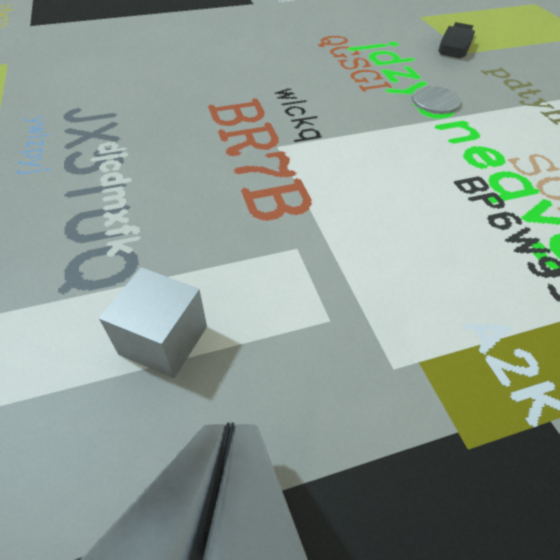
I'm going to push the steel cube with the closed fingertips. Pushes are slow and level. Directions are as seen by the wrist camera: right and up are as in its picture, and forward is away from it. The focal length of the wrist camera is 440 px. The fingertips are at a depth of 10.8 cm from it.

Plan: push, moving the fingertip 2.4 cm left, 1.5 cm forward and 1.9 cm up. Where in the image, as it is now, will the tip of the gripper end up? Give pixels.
[151, 346]

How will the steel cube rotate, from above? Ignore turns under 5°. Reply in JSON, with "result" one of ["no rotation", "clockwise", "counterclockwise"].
{"result": "clockwise"}
